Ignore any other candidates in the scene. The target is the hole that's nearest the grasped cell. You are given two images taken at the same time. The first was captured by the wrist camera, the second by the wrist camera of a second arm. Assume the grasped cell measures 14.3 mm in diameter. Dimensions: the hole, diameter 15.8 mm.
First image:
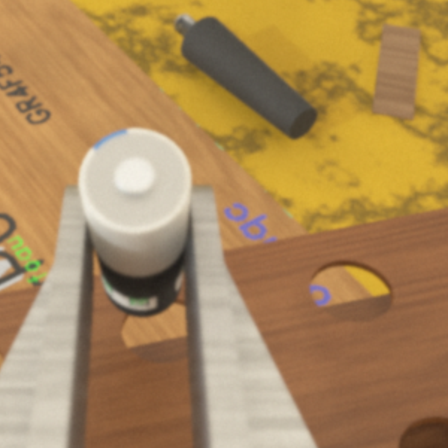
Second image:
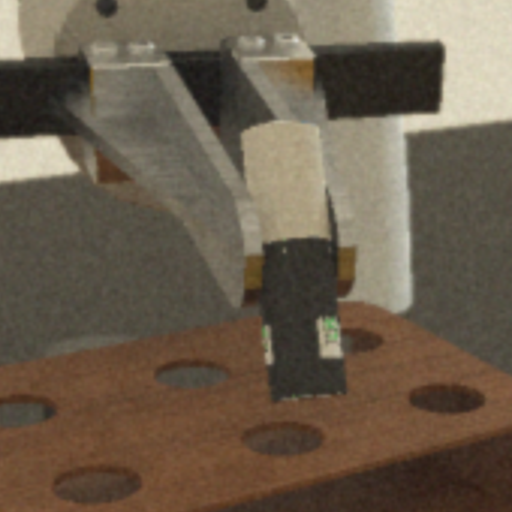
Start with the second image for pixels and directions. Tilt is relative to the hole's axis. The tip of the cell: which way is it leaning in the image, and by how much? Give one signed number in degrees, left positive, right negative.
-6°

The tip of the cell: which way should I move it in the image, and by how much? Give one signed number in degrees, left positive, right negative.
6°

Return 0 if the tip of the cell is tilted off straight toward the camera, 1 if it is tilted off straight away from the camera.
0

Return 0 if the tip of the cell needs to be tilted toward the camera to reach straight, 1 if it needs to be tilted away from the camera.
1

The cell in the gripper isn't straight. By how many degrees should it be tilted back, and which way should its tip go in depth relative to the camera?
26°, tip away from the camera

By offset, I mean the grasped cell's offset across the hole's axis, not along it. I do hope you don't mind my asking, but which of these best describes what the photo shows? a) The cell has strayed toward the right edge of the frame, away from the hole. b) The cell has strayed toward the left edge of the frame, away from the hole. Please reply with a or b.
a

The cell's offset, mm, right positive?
5 mm

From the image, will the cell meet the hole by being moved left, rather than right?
Yes

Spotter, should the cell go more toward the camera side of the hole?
No

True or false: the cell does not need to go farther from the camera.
False
